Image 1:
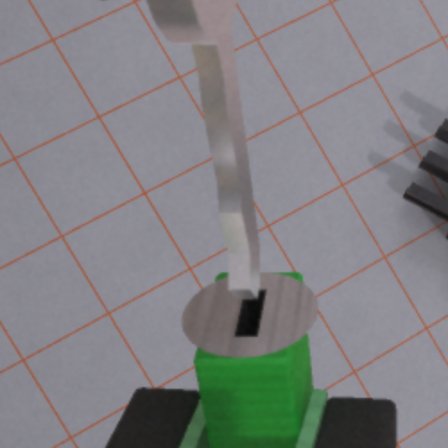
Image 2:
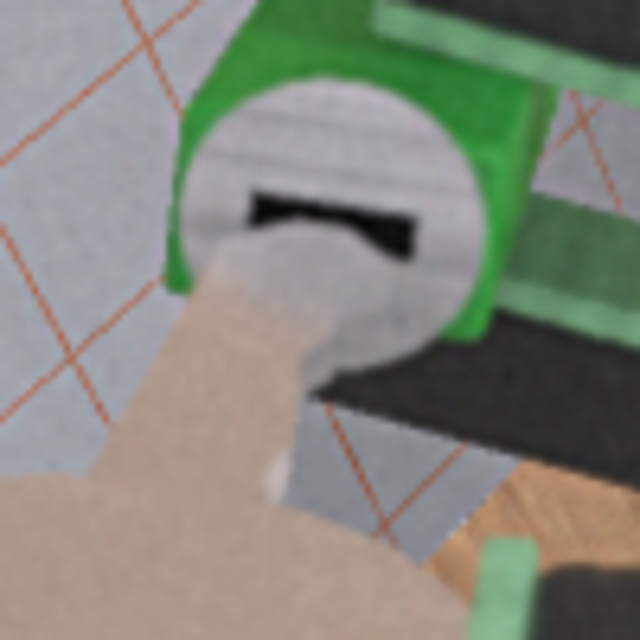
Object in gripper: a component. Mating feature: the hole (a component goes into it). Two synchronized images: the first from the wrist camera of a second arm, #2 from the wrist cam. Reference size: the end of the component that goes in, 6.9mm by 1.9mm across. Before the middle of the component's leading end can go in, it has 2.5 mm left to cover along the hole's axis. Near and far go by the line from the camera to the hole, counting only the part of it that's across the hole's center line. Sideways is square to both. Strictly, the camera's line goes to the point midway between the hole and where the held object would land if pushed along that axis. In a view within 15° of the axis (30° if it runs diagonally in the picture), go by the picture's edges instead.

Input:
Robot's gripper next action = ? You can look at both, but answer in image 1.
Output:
It's lined up and straight, so push it straight in.
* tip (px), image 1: (248, 292)
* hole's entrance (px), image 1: (251, 312)
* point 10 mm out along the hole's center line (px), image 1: (239, 228)
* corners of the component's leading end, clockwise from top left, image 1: (239, 285), (259, 285), (257, 298), (236, 299)
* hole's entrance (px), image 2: (332, 226)
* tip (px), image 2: (319, 246)
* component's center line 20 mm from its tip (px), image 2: (220, 444)
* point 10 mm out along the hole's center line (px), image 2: (289, 313)
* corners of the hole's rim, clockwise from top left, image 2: (250, 188), (420, 215), (413, 263), (244, 236)
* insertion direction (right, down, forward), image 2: [0.00, -0.28, 0.96]
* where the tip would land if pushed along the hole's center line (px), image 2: (329, 226)
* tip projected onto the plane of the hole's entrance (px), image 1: (250, 311)
